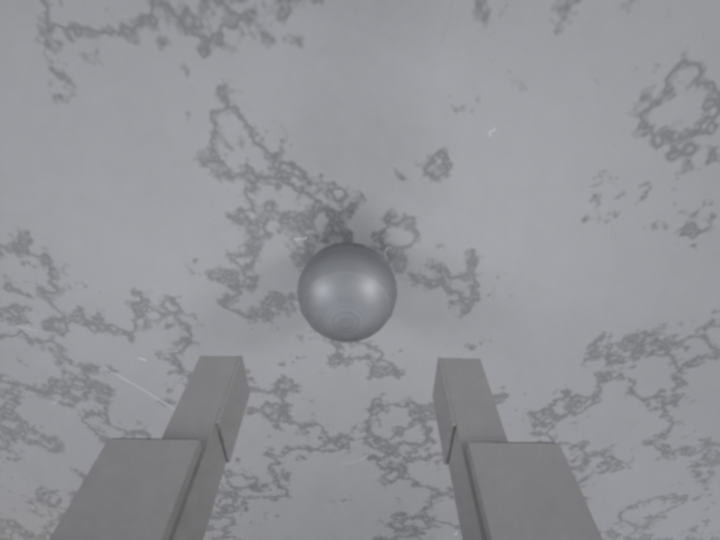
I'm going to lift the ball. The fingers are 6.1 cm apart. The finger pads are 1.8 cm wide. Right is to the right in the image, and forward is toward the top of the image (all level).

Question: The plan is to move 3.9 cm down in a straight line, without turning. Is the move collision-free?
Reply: Yes
